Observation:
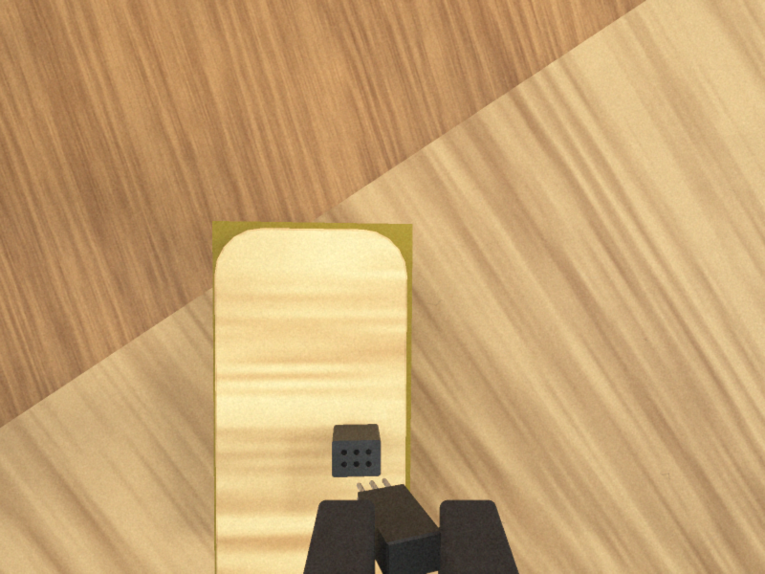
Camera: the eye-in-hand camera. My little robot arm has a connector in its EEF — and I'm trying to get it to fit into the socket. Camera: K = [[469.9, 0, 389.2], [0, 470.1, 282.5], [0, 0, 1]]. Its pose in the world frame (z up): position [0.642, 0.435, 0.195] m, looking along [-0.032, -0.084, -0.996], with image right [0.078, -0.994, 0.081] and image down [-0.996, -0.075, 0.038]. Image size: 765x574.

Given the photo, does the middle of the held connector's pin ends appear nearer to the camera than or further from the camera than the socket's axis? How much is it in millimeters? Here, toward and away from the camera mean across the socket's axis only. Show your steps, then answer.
Leading end at [371, 489], socket at [356, 458]
Gap along the axis ≈ 8.3 mm
Pushed straight in, it lands at [370, 470]
Its miss has a component of 13.0 px further from the camera
Scale that way ≈ 4.69 px/mm
Offset = 13.0 / 4.69 = 2.8 mm
Answer: 2.8 mm further
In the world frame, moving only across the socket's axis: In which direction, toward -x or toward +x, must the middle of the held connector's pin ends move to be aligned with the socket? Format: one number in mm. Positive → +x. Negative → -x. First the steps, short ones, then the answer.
Move to the right ≈ -2.7 mm, along [0.14, -0.99, 0.00]
Move further from the camera ≈ -2.8 mm, along [-0.99, -0.14, 0.00]
x: -2.7 × 0.14 + -2.8 × -0.99 = 2.4 mm
Answer: 2.4
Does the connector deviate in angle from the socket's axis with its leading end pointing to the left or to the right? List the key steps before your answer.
Leading end at [371, 489]
20 mm back along its center line: [408, 547]
If it were straight, that would be at [377, 552]
The difference has a component of 31.6 px to the right
At about 6.62 px/mm, that's 31.6 / 6.62 = 4.8 mm
Its back end leans asin(4.8 / 20) = 14° that way, so its leading end points to the left
Answer: Left
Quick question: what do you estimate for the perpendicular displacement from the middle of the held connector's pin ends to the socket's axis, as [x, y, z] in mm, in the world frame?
[2.4, 3.0, 0.0]
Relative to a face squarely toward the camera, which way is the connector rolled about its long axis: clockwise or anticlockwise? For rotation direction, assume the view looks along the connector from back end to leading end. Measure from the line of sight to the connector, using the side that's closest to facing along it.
Clockwise
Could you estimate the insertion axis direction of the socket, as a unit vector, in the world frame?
[0.00, 0.00, -1.00]
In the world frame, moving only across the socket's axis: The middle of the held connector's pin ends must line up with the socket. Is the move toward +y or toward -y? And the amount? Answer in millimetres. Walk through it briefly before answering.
Move to the right ≈ -2.7 mm, along [0.14, -0.99, 0.00]
Move further from the camera ≈ -2.8 mm, along [-0.99, -0.14, 0.00]
y: -2.7 × -0.99 + -2.8 × -0.14 = 3.1 mm
Answer: 3.1 mm +y
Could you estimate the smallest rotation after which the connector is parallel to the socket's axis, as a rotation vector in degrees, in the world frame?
[-14, -2, 0]
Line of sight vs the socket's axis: 23°
